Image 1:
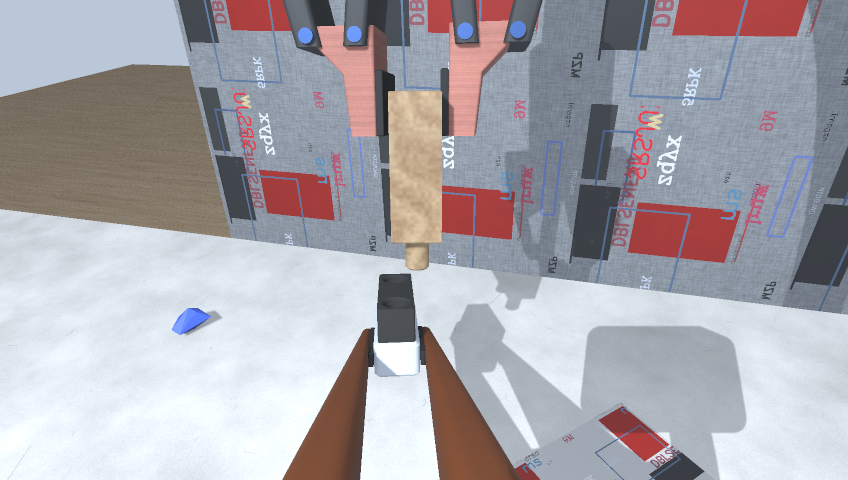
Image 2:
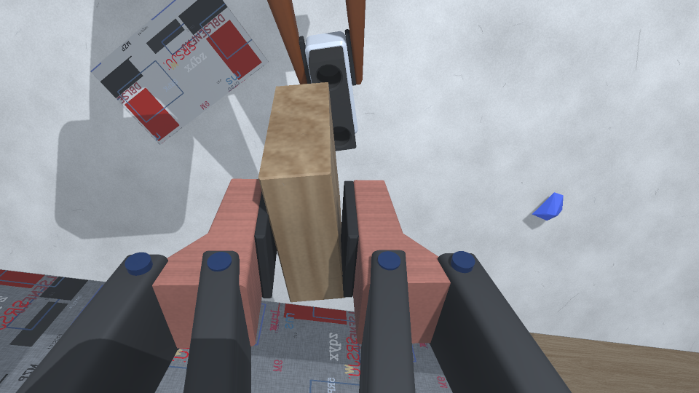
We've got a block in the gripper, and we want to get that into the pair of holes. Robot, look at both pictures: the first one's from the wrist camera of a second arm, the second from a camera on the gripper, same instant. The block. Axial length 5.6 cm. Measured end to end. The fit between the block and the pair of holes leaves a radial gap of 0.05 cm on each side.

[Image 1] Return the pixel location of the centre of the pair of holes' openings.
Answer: (395, 289)
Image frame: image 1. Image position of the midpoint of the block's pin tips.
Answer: (417, 257)
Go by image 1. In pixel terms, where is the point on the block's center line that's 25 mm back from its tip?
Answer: (417, 187)
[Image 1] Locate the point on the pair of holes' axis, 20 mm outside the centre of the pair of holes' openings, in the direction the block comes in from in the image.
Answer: (394, 235)
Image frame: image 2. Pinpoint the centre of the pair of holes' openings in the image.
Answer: (334, 109)
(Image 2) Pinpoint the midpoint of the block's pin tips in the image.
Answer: (311, 129)
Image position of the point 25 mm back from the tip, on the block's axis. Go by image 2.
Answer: (310, 172)
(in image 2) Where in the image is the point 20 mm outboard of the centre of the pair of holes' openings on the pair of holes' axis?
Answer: (335, 138)
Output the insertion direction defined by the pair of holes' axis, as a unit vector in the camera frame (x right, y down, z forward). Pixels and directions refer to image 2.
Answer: [-0.05, -0.64, 0.76]
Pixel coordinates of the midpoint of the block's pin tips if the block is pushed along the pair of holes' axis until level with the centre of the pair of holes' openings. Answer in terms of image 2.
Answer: (312, 112)
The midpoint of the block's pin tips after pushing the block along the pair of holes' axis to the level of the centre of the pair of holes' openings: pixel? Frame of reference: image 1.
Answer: (418, 289)
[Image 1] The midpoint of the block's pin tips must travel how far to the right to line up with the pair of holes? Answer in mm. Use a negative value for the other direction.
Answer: -8.2
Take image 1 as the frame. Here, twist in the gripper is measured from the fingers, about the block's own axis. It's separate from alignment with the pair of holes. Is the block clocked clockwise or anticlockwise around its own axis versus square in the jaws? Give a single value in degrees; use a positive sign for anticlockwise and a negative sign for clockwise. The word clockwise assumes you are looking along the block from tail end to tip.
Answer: 7
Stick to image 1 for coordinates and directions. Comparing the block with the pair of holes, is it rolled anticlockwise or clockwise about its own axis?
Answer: Clockwise
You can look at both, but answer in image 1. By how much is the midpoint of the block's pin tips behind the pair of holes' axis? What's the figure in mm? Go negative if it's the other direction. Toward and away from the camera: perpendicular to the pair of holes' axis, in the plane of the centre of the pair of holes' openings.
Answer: 0.3
